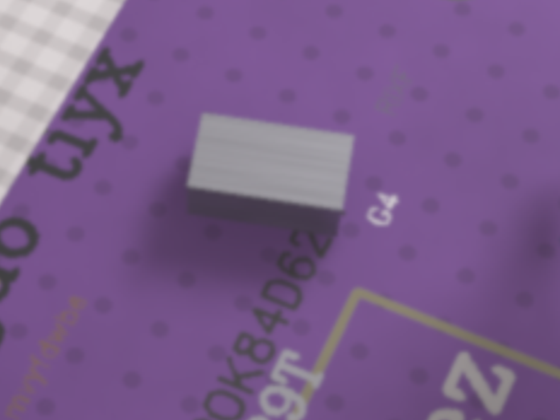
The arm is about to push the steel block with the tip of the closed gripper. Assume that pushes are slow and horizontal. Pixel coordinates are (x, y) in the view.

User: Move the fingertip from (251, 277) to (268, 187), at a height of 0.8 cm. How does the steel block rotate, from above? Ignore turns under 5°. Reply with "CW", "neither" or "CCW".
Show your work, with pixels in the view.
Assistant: In the view, it goes mostly up.
The center of mass is at (269, 174).
The push's line passes through the center of mass.
Pushing up, through the center of mass, slides it with almost no turn.
Answer: neither
